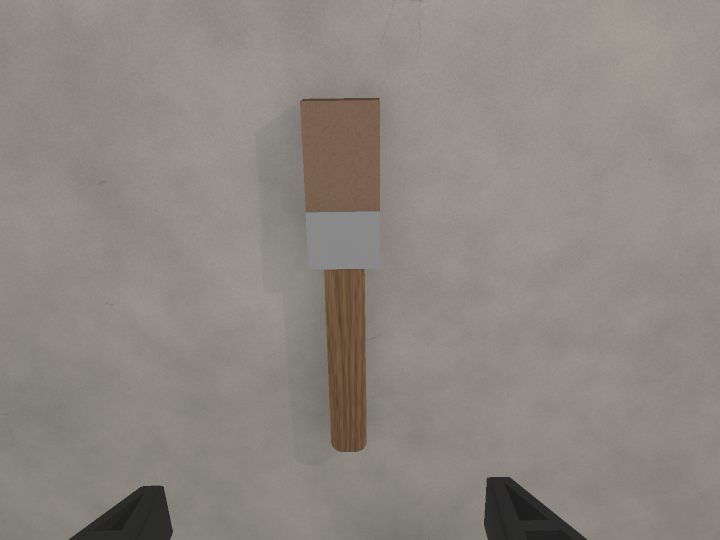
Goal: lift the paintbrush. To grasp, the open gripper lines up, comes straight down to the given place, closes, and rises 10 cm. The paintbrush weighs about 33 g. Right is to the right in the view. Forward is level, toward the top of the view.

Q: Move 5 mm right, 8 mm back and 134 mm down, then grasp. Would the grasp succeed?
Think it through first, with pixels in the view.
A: Open fingertips: [281, 286] and [431, 282]
Their height above the table: 17 mm
Way in: clear.
Between the pads: nothing. They close 4 mm short of it.
Answer: No

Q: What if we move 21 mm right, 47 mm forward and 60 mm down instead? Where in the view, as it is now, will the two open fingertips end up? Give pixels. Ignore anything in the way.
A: [294, 209] and [531, 201]

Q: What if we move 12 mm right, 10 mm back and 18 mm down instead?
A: [246, 484] and [515, 477]

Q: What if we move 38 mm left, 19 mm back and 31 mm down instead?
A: [73, 475] and [312, 468]
